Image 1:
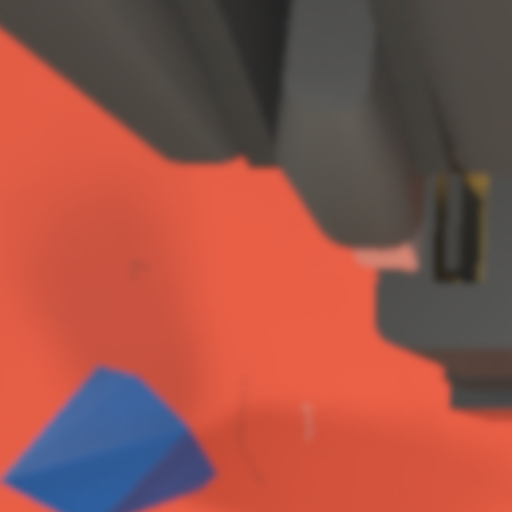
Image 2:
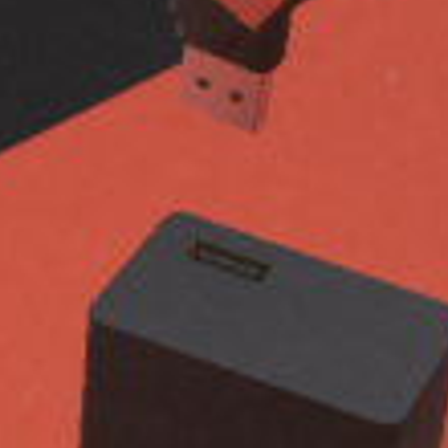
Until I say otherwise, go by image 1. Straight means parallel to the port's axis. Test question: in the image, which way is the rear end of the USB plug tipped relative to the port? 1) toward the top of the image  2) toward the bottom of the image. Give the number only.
1

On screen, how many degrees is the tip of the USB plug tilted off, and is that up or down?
3.5°, down

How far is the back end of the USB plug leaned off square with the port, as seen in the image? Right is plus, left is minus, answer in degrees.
7.6°

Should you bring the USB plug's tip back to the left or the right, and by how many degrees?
The right, 7.6°

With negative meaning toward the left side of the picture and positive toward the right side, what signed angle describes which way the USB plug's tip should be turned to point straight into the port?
+7.6°

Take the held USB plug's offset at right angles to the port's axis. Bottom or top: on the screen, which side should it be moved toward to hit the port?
top

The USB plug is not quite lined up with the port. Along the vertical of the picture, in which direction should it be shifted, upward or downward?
Upward
